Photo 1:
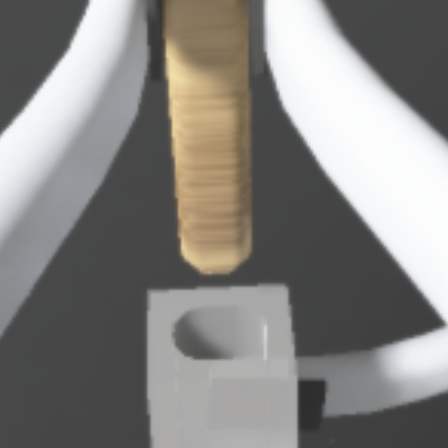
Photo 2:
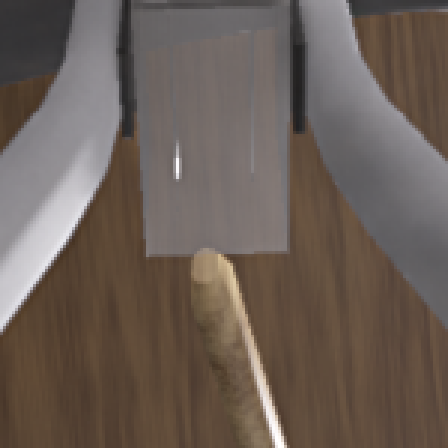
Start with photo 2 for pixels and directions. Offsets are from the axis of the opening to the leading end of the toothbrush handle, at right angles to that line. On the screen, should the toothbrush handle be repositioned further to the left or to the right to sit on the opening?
It should be repositioned further to the right.
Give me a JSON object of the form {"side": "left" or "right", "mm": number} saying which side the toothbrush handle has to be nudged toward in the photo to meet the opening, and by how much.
{"side": "right", "mm": 1.6}
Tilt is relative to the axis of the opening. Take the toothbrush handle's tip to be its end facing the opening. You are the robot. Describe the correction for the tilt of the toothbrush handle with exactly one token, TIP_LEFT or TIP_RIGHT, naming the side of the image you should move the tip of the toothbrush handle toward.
TIP_RIGHT
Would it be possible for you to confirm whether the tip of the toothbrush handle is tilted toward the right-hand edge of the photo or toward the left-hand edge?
It is tilted toward the left-hand edge.
